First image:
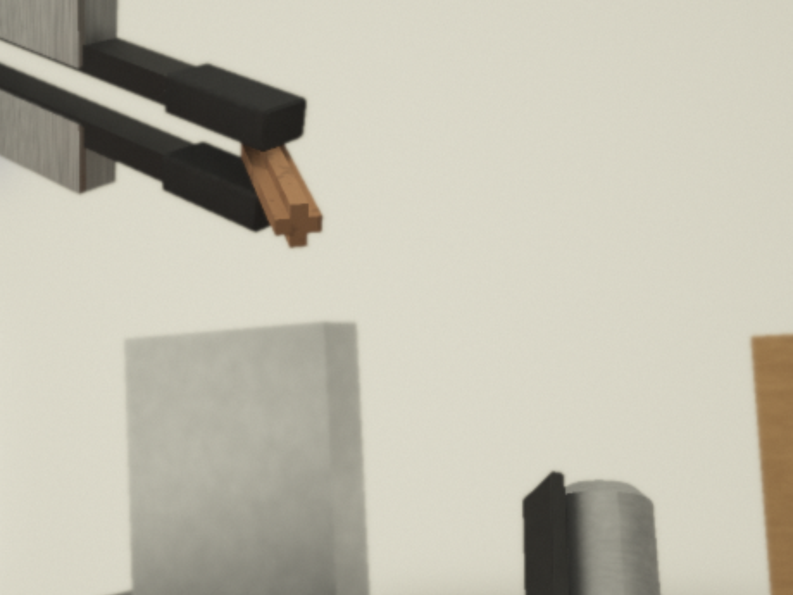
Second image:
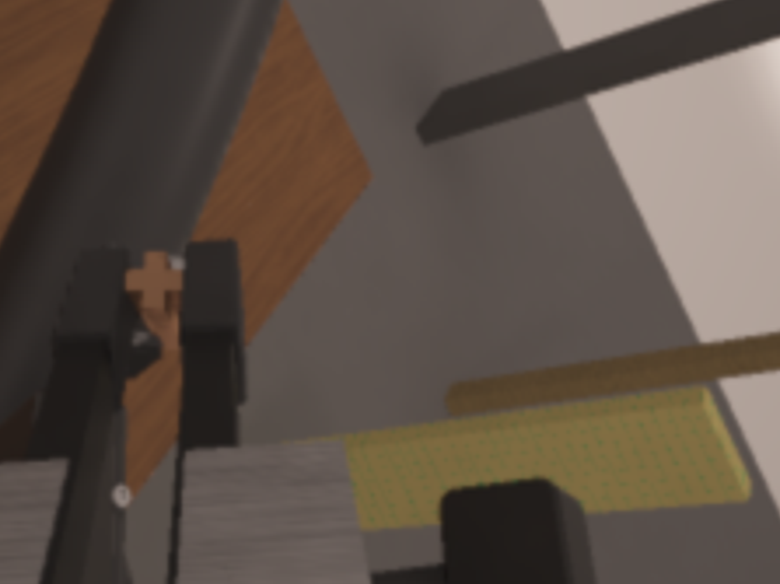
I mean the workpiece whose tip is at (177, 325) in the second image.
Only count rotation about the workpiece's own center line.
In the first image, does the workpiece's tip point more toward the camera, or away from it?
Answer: toward
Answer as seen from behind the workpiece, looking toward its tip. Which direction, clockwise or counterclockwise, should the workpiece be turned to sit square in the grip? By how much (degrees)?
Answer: 5° counterclockwise
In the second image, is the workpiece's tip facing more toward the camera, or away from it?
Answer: away
